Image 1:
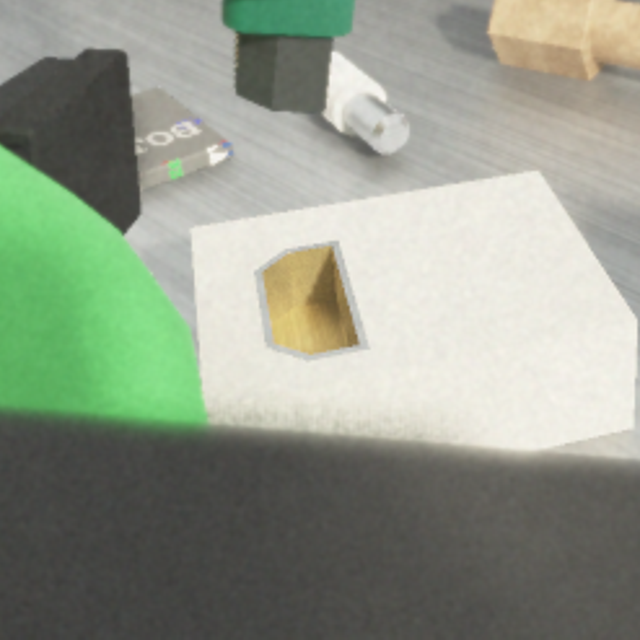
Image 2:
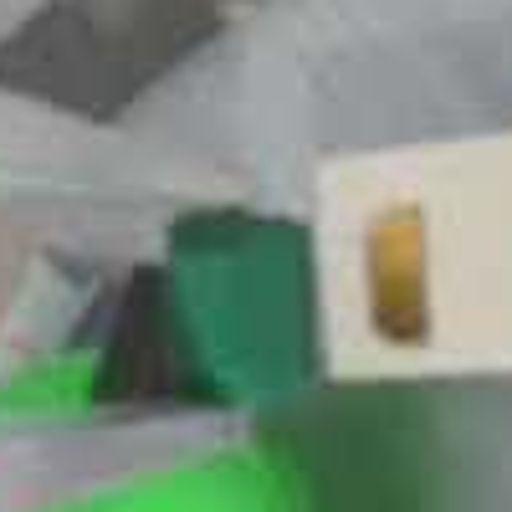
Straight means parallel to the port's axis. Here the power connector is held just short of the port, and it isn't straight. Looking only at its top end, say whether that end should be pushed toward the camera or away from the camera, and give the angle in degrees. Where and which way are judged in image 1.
Away from the camera, 3°

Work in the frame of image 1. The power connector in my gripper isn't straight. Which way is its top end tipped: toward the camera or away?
Toward the camera.

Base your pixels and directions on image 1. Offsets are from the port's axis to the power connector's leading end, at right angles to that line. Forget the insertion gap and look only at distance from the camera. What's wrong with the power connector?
Too close to the camera.

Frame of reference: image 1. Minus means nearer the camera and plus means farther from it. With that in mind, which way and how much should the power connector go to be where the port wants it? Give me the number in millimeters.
+3.9 mm

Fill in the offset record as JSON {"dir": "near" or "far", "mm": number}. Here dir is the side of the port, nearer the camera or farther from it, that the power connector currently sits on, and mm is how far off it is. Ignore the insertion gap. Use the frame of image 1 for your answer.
{"dir": "near", "mm": 3.9}

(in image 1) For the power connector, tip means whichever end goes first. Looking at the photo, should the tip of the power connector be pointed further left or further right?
It should be pointed further right.

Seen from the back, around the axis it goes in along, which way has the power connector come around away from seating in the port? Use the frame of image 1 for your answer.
Clockwise

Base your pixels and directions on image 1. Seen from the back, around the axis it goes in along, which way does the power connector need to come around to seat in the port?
Counterclockwise

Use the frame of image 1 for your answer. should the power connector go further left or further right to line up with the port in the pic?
further right
